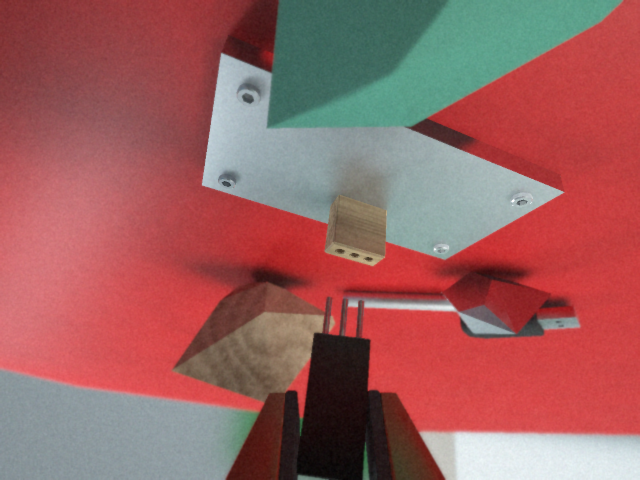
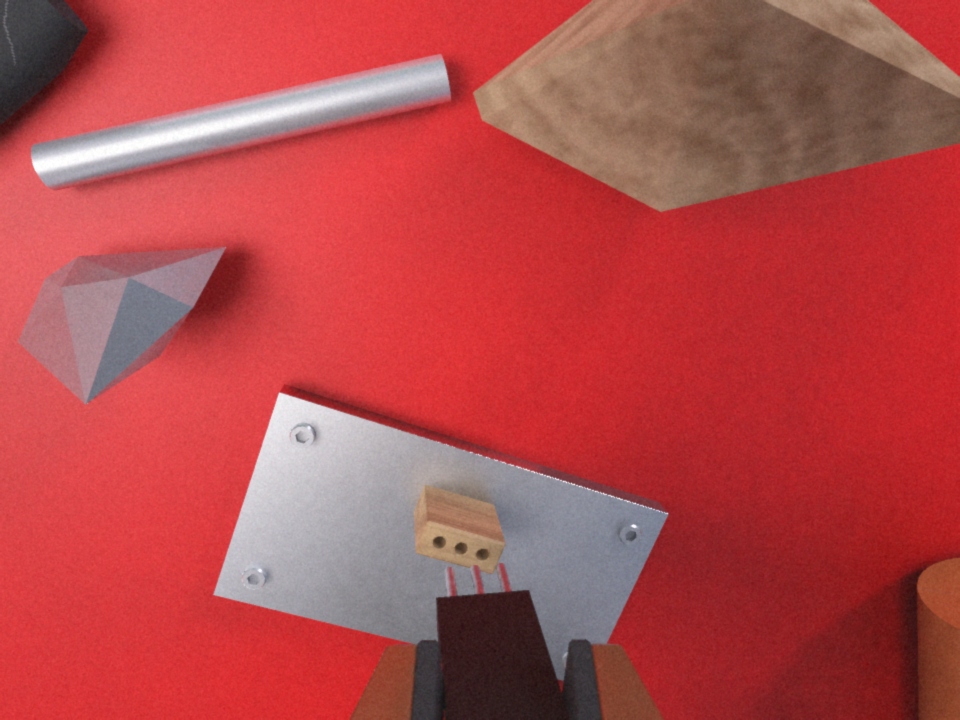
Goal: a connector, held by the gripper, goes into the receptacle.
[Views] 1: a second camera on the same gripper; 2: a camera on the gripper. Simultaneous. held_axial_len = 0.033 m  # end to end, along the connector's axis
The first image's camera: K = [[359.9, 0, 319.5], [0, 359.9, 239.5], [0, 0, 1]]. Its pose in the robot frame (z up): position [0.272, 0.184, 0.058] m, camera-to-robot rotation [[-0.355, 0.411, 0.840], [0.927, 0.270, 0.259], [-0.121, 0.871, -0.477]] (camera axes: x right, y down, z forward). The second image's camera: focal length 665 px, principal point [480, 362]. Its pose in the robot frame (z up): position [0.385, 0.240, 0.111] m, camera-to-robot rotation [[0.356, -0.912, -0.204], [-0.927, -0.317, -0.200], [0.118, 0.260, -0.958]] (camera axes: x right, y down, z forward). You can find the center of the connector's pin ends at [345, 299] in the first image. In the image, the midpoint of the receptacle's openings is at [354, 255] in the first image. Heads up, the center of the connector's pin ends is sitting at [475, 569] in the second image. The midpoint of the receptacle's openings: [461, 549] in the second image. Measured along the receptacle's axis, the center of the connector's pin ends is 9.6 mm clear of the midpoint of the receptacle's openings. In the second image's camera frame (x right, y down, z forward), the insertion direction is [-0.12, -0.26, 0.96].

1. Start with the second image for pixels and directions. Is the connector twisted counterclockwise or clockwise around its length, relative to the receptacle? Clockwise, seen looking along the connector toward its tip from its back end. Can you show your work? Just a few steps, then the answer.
Across its tip, its midline runs from [444, 571] to [505, 566]
Matched to the receptacle, that would run from [446, 561] to [502, 576]
So it's rolled about 22° counterclockwise
=> counterclockwise
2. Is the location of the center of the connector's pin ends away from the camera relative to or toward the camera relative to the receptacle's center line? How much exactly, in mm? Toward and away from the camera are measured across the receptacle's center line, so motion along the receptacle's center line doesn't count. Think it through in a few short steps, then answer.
The second image: tip at [475, 569], receptacle at [461, 549]
The first image: tip at [345, 299], receptacle at [354, 255]
Let g be the gap along the axis, d the offset away from the second image's camera, and s the offset to the right in the second image
s ≈ 1.4 mm
In the second image it looks 2.9 mm out along the axis: 0.52 g + 0.86 d - 0.01 s = 2.9
In the first image it looks 9.7 mm out along the axis: 0.89 g - 0.45 d + 0.05 s = 9.7
Solving: g = 9.6 mm, d = -2.4 mm
=> 2.4 mm toward
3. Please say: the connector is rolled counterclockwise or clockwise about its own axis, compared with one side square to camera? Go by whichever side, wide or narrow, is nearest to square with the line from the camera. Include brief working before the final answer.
Across its tip, its midline runs from [444, 571] to [505, 566]
Square to the camera, that would run from [445, 575] to [504, 562]
So it's rolled about 9° clockwise
=> clockwise
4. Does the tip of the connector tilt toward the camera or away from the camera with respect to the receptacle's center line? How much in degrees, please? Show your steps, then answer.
Tip at [475, 569]
20 mm back along its center line: [496, 674]
If it were straight, that would be at [495, 673]
The difference has a component of 1.9 px away from the camera
At about 7.76 px/mm, that's 1.9 / 7.76 = 0.2 mm
Its back end leans asin(0.2 / 20) = 1° that way, so its tip points toward the camera
=> 1° toward
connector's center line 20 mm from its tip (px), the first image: [336, 398]
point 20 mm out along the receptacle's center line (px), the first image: [346, 345]
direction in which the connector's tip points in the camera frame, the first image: [0.12, -0.86, 0.49]
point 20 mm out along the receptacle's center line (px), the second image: [476, 636]
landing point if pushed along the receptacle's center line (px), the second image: [468, 533]
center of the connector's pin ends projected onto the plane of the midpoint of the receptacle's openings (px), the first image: [349, 260]
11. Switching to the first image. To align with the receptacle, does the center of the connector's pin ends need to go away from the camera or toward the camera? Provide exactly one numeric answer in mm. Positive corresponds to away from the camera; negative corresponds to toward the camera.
-2.6
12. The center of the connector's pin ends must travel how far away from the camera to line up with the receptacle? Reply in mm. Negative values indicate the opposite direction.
-2.6
